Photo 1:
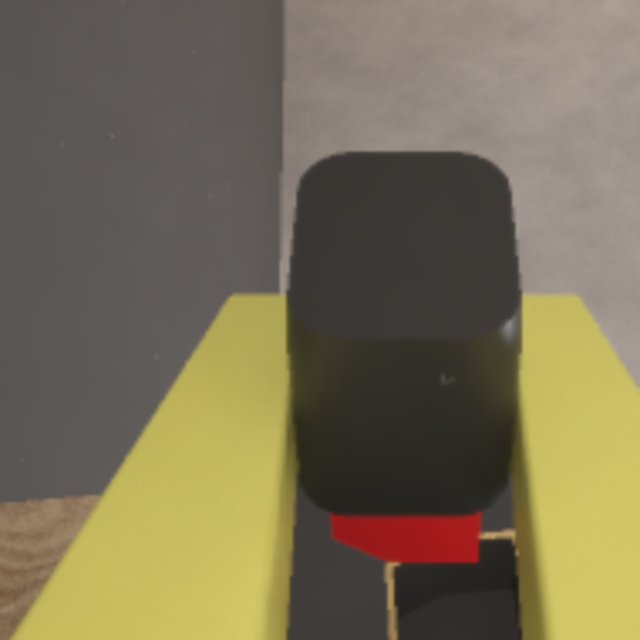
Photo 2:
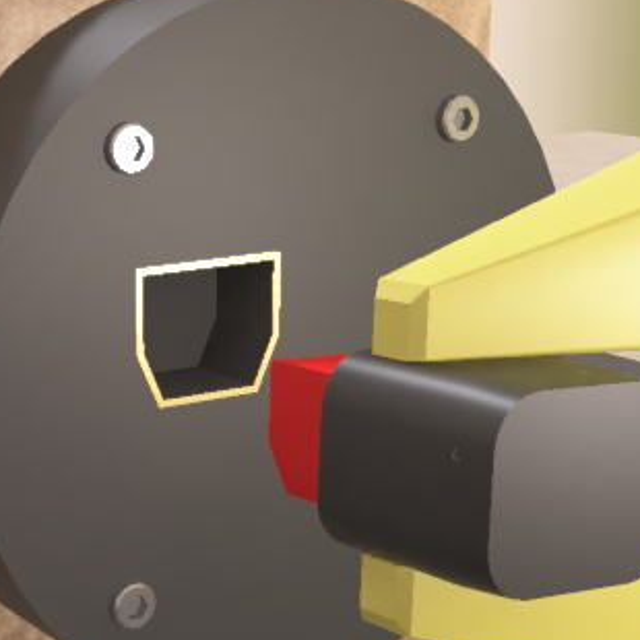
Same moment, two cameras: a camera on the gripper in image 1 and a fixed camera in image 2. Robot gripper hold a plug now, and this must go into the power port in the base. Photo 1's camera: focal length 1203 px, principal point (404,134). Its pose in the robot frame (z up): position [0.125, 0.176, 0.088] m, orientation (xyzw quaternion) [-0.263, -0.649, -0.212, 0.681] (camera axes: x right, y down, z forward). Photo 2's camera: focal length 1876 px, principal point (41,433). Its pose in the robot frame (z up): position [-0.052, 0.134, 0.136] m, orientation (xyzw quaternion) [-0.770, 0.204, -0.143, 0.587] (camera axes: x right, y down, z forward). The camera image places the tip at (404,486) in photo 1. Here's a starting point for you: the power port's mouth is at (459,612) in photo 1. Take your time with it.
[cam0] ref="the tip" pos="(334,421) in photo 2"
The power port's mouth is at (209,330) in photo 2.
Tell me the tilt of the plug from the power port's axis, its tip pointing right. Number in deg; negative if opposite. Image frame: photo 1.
-3

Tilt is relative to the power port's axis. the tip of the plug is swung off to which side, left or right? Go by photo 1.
left

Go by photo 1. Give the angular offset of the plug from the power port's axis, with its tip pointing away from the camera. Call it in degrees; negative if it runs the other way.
0

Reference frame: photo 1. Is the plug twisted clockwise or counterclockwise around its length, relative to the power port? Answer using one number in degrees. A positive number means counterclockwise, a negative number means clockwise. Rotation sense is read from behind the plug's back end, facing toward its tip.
-4

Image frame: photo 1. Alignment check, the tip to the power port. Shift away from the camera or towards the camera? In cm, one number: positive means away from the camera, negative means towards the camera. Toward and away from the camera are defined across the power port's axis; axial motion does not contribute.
-0.05

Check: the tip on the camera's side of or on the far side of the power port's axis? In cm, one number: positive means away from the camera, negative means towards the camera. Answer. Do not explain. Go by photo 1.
0.05

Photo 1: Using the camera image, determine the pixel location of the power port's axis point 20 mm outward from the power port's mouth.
(455,504)

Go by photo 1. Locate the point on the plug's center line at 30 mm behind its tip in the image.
(404,266)

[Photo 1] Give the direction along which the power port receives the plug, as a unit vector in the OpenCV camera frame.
[0.05, 0.77, 0.63]

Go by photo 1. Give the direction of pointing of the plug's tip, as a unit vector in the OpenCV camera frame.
[0.00, 0.77, 0.64]

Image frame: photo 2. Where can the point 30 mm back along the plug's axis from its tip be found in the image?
(557,482)

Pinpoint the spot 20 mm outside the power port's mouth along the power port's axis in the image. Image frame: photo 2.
(323,367)

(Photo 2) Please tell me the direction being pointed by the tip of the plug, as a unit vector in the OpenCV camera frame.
[-0.49, -0.18, 0.86]

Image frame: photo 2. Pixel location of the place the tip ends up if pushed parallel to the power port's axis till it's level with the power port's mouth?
(204,374)

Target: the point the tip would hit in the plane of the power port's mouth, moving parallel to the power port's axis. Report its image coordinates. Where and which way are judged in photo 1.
(415,610)

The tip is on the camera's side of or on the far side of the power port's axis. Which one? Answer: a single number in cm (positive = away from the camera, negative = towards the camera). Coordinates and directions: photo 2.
0.13

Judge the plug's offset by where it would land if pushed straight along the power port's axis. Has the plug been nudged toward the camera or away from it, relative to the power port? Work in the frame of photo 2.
Away from it

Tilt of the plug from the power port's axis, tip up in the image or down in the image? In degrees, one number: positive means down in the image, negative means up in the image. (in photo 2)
3
